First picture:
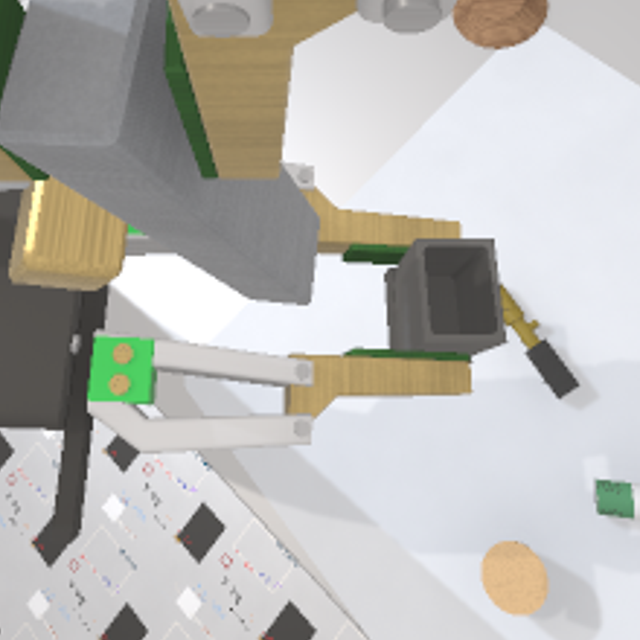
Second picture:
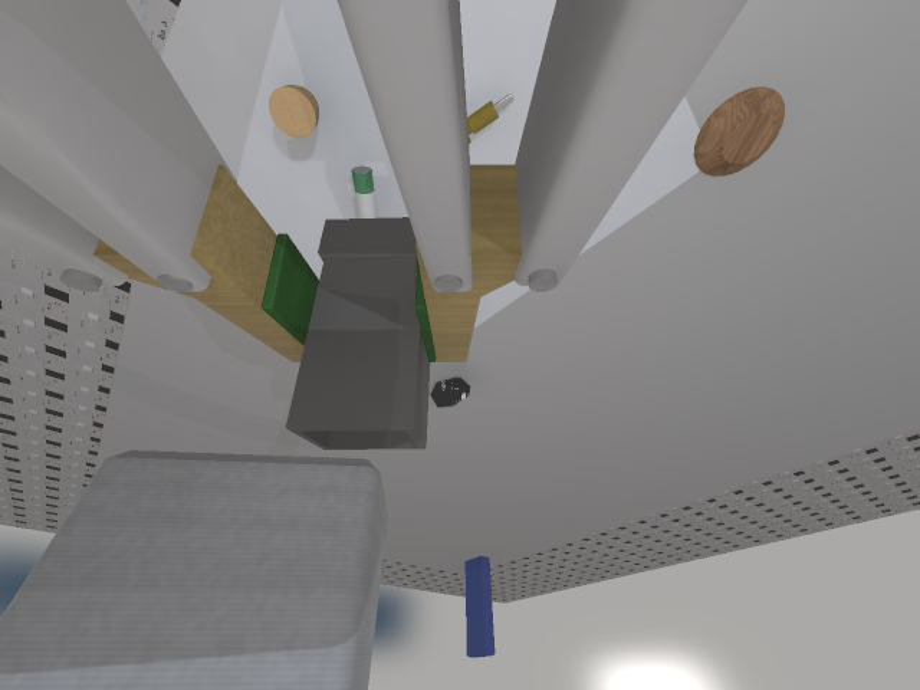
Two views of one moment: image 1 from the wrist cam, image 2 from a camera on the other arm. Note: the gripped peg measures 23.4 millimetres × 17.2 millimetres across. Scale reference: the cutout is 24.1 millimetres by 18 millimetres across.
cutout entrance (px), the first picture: (460, 289)
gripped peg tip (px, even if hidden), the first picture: (284, 257)
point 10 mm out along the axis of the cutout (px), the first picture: (468, 282)
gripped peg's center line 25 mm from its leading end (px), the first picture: (259, 233)
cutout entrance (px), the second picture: (363, 440)
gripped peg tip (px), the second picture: (274, 483)
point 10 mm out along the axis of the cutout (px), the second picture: (357, 484)
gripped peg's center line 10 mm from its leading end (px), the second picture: (237, 598)
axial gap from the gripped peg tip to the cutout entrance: 15.4 mm
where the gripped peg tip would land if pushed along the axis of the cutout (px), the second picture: (304, 353)
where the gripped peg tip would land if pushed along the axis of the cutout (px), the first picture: (284, 269)
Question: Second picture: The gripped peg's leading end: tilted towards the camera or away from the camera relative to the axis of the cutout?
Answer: away
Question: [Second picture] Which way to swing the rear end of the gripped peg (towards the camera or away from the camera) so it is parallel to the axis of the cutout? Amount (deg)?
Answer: 12 degrees away
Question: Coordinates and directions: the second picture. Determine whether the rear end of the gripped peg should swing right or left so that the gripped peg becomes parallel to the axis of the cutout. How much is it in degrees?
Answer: 4 degrees right
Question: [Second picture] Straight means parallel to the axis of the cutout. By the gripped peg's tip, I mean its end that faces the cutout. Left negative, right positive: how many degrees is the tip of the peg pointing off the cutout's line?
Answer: 4°
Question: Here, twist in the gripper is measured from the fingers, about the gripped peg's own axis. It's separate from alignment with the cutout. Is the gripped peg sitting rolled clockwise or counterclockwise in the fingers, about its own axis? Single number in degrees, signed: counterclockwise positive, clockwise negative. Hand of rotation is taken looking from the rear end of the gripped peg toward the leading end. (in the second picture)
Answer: -8
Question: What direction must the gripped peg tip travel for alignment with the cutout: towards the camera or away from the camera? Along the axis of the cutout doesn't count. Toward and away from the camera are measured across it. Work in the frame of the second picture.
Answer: away
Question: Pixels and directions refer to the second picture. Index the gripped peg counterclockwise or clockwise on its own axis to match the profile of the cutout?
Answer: counterclockwise
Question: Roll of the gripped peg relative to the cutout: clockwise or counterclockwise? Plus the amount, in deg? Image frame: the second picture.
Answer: 8 degrees clockwise
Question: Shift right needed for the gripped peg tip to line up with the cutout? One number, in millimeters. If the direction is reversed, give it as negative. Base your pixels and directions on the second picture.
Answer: 11.4
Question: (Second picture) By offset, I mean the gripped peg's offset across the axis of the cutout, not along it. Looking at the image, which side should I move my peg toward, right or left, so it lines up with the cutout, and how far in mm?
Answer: Right, 11.4 mm
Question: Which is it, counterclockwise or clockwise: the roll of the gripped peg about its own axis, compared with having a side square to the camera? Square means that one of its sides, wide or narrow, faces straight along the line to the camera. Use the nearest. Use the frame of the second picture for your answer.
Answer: counterclockwise
